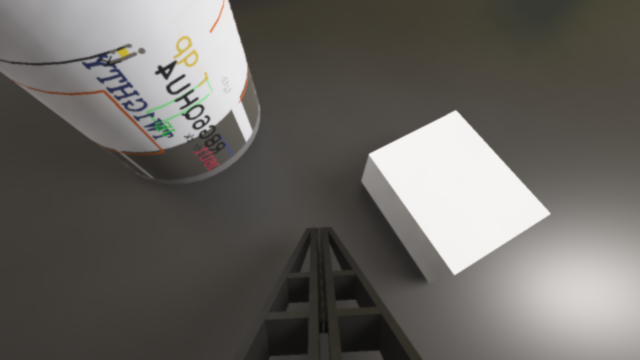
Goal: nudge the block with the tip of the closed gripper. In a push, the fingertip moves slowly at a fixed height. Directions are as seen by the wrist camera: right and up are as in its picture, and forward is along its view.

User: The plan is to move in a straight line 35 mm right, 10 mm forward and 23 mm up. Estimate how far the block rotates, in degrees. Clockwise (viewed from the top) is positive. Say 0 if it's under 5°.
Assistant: 17

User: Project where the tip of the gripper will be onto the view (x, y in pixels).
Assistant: (403, 171)

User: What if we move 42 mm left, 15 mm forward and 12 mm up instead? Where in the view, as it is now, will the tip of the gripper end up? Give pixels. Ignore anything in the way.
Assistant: (221, 198)
